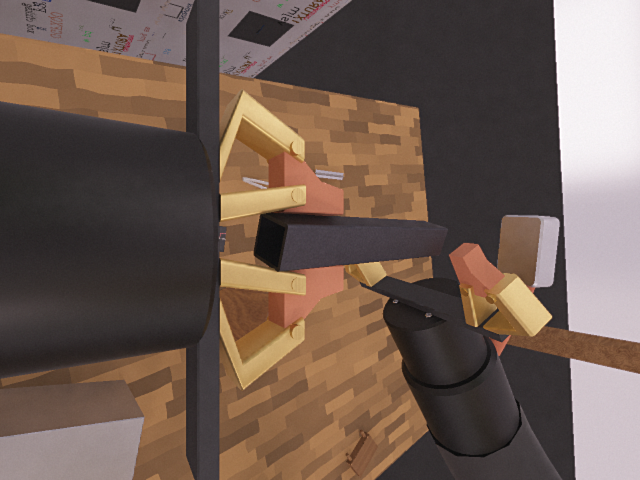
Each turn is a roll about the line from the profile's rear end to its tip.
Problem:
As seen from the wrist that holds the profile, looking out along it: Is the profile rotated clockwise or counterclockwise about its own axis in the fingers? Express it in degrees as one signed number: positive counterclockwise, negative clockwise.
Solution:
-18.6

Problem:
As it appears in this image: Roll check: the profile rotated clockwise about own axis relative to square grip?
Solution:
Yes
